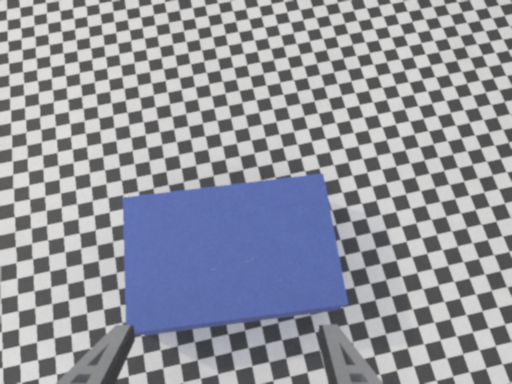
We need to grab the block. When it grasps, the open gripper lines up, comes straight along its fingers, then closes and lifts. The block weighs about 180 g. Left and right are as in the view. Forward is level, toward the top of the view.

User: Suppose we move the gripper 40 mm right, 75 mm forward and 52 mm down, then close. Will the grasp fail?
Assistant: Yes
